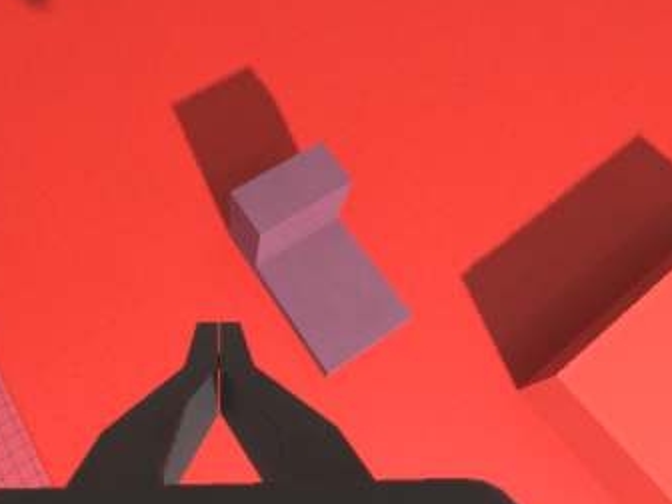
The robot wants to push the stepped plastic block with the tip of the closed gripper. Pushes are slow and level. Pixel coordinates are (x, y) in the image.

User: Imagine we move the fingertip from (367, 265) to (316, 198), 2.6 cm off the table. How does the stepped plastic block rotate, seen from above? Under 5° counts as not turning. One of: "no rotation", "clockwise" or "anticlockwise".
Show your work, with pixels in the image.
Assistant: In the image, it goes mostly up.
The center of mass is at (301, 238). Projected to the push's height, it's at (303, 234).
The push's line passes right of the center of mass.
Pushing up, right of the center of mass, turns it counterclockwise.
Answer: anticlockwise
